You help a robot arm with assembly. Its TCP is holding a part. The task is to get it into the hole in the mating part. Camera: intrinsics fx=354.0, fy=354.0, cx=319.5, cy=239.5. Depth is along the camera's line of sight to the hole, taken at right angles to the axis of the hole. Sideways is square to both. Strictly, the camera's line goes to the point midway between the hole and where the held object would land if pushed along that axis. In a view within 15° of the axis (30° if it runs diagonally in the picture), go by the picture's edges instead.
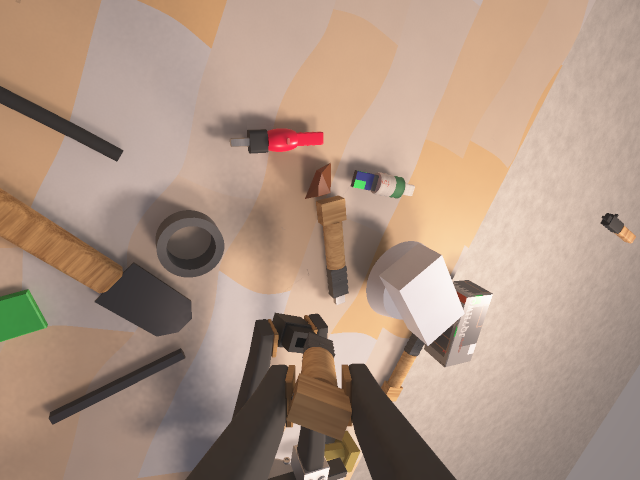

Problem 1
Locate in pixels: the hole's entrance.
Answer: x=302, y=343
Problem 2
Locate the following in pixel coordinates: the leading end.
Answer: x=318, y=339
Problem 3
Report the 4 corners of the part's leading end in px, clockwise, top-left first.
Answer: x=312, y=333, x=326, y=338, x=323, y=346, x=309, y=341
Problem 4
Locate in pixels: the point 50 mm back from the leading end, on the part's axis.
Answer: x=318, y=379
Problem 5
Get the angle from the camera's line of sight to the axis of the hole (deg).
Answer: 35.0 degrees
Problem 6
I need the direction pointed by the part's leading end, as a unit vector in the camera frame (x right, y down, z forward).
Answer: [-0.01, 0.01, 1.00]
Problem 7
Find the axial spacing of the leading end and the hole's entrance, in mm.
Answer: 5.2 mm
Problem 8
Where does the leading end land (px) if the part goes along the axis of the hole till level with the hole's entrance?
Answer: x=313, y=335
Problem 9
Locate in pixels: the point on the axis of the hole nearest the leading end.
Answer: x=307, y=347
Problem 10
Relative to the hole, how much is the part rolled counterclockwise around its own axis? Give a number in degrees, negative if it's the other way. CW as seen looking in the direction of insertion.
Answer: -4.0
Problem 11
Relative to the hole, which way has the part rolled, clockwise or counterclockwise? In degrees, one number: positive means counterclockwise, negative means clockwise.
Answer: -4.0
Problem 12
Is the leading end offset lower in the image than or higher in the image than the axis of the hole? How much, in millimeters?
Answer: Higher, 6.0 mm
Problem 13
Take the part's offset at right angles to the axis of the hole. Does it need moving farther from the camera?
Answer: No.
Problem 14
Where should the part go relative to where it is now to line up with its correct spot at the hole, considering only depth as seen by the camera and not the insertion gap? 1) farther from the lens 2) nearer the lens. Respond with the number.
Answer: 2
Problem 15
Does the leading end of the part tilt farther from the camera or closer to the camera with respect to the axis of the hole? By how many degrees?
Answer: Farther, 26.4 degrees
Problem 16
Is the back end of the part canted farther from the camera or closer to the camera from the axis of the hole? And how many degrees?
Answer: Closer, 26.4 degrees
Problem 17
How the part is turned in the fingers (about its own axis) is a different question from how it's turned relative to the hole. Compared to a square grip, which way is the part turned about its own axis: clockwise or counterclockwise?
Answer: Clockwise
